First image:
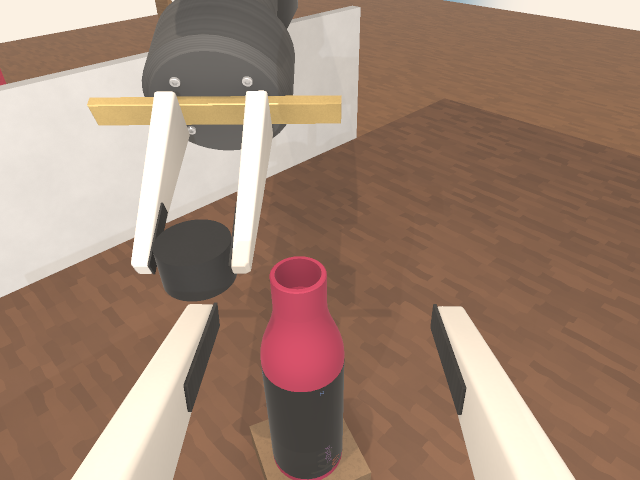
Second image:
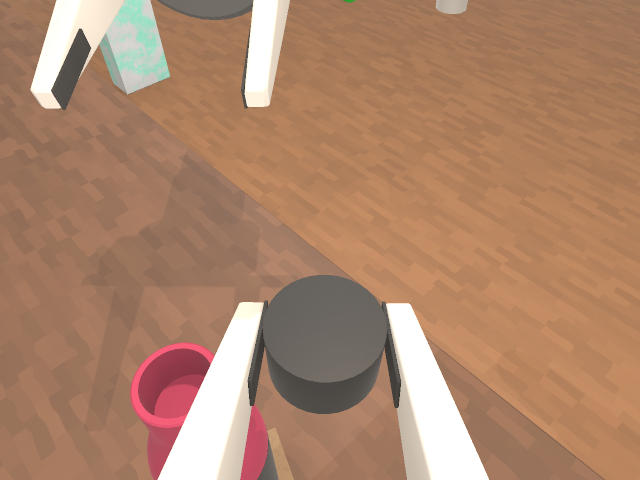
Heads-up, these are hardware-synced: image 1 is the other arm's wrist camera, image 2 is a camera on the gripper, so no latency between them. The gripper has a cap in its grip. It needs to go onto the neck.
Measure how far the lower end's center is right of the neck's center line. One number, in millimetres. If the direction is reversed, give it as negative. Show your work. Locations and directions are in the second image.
Lower end at (323, 359), neck at (176, 381)
Gap along the axis ≈ 3.2 mm
Pushed straight on, it lands at (323, 365)
Its miss has a component of 147.4 px right
Scale that way ≈ 3.63 px/mm
Offset = 147.4 / 3.63 = 40.6 mm
=> 40.6

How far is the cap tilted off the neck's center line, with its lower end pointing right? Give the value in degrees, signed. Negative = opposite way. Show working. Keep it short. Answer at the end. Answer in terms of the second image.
Lower end at (323, 359)
10 mm back along its center line: (324, 341)
If it were straight, that would be at (323, 341)
The difference has a component of 0.6 px right
At about 3.74 px/mm, that's 0.6 / 3.74 = 0.2 mm
Its back end leans asin(0.2 / 10) = 1° that way, so its lower end points left
=> -1

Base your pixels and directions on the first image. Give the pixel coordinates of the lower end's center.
(200, 276)

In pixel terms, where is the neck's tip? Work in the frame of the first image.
(298, 273)

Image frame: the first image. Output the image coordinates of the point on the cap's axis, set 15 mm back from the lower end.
(194, 248)

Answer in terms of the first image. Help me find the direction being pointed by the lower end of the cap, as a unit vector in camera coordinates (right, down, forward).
[0.03, 0.80, 0.60]

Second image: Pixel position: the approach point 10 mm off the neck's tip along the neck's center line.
(167, 365)

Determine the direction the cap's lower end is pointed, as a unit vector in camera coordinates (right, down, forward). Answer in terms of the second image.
[-0.01, 0.67, 0.74]

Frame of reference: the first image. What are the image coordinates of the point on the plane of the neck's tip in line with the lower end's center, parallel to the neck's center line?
(201, 282)
